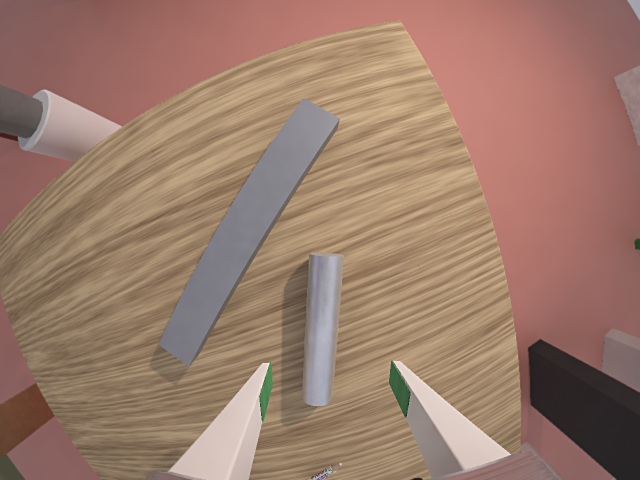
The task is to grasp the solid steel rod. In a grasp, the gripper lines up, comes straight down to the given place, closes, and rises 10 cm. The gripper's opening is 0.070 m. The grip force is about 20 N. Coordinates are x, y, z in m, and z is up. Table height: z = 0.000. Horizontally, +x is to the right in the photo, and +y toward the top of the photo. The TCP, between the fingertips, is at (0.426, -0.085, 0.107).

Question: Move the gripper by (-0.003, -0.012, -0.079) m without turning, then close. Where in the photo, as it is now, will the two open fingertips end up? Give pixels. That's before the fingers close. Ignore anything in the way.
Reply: (281, 340) and (362, 340)

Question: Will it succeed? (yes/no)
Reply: no
